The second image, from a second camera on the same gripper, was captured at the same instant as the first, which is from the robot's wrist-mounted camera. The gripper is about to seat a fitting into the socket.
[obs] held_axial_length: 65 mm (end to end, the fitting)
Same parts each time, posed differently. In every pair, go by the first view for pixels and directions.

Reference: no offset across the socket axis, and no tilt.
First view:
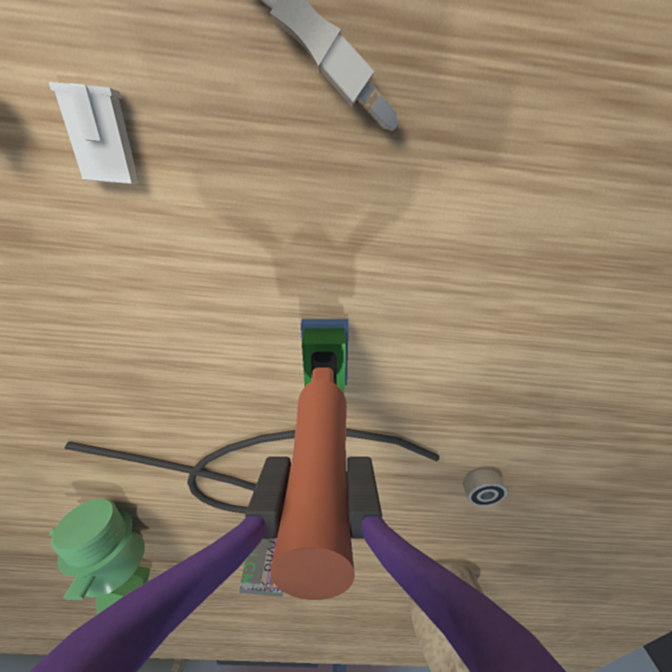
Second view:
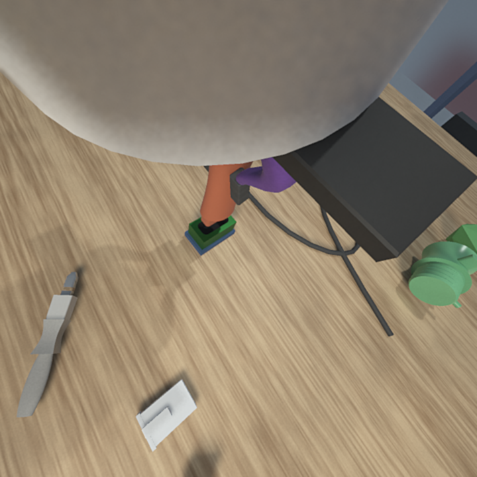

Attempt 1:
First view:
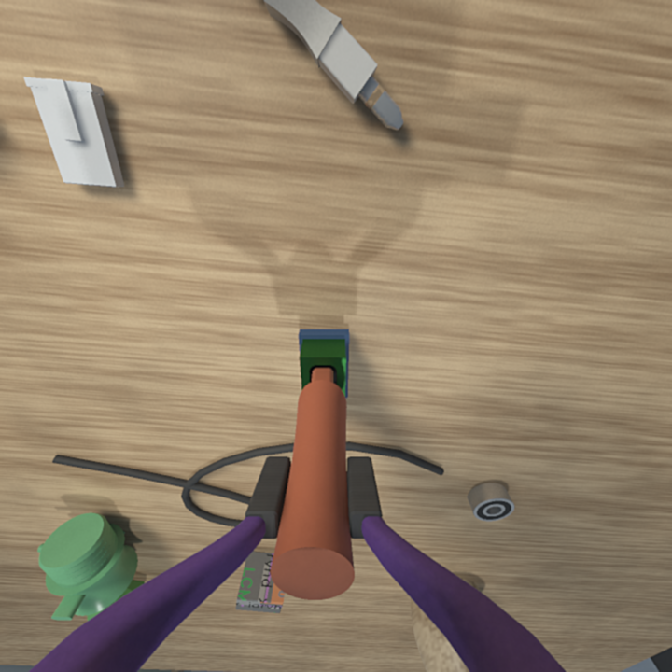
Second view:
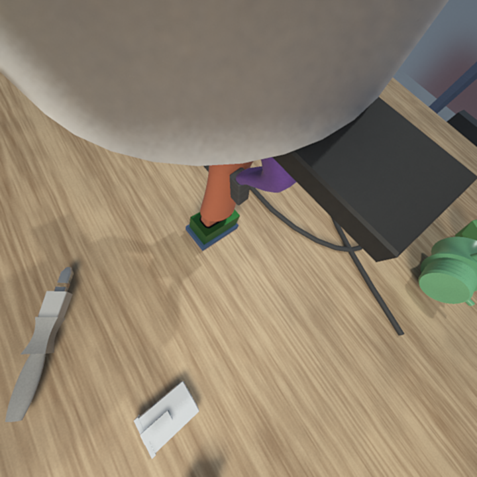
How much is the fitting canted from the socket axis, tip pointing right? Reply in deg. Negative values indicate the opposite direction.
0.0
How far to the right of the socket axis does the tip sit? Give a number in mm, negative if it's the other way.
0.0
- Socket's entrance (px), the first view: [323, 388]
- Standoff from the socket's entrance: 0.1 mm

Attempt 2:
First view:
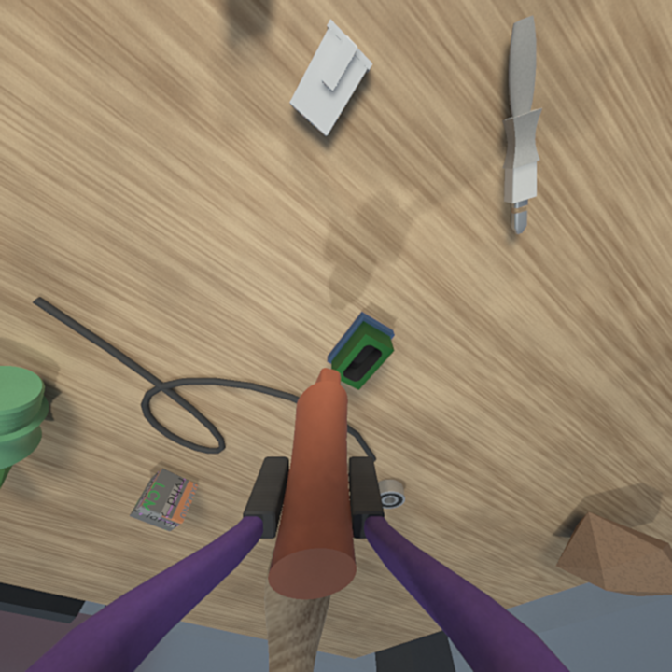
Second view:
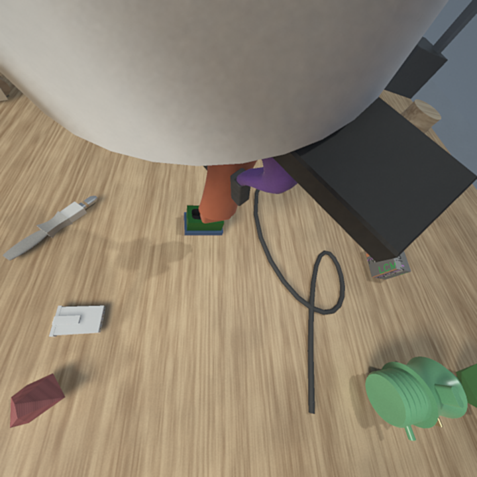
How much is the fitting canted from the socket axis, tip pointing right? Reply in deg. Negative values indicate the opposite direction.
0.0
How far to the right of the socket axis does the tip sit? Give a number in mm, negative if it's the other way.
-18.7
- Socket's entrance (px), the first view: [362, 364]
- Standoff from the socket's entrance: 30.7 mm

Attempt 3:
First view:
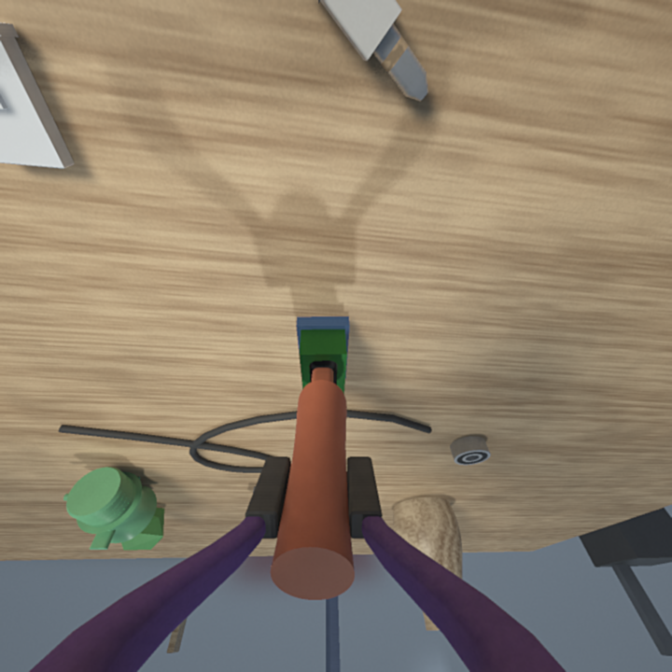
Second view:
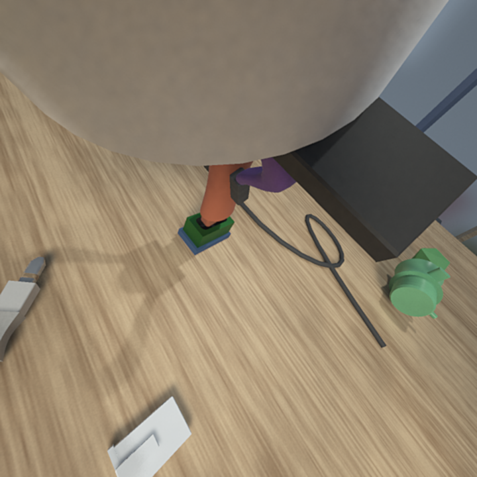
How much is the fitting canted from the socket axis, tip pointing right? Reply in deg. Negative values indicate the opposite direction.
2.2
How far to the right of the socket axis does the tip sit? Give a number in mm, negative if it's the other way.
0.0
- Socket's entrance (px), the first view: [323, 379]
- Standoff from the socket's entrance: 2.8 mm

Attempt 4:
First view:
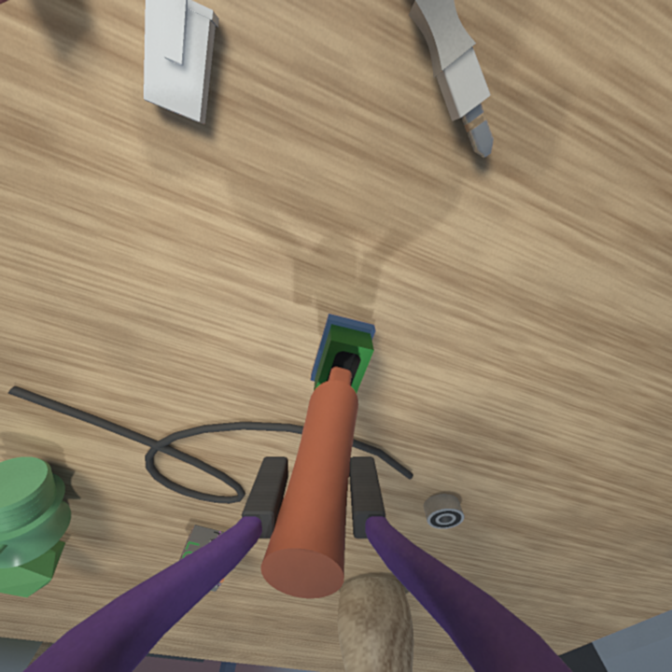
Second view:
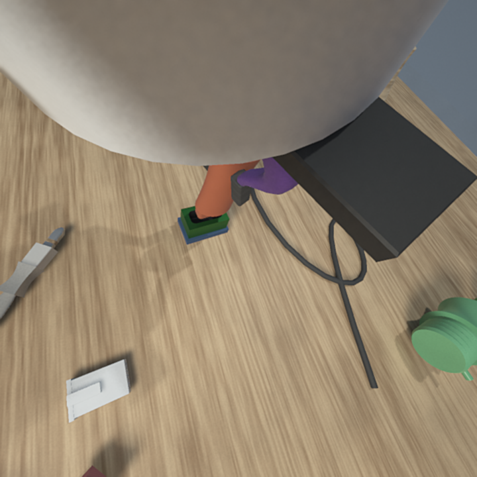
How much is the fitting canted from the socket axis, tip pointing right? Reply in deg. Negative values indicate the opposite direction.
7.2
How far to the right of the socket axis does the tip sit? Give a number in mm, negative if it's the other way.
-2.2
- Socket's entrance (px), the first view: [341, 375]
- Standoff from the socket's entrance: 6.1 mm

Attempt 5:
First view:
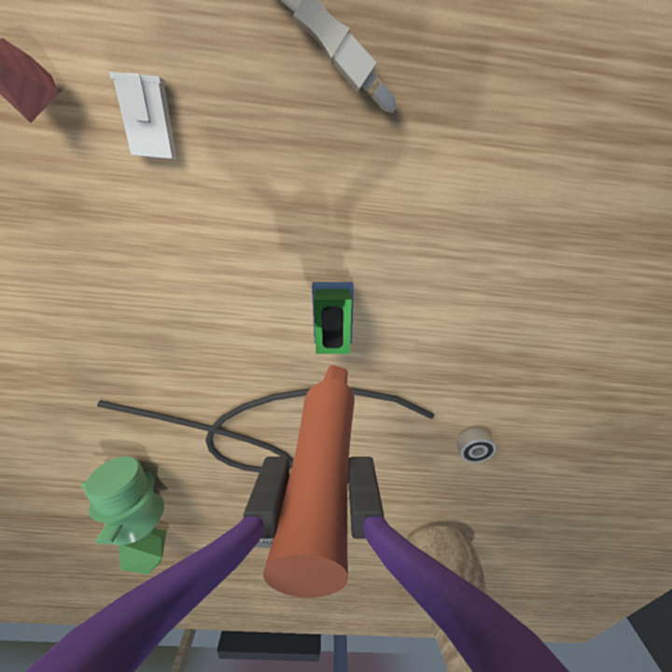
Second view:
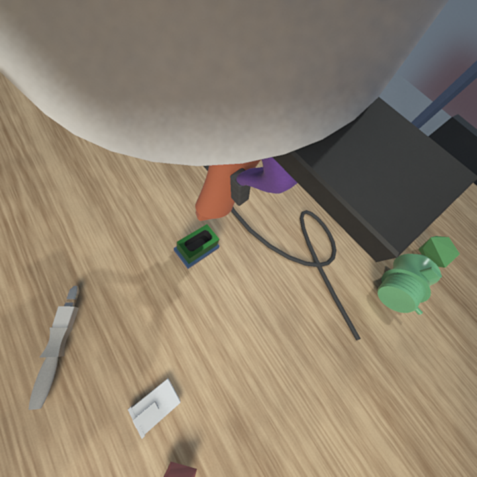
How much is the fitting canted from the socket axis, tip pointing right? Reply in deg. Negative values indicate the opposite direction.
4.6
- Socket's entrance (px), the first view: [332, 328]
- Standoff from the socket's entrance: 36.8 mm
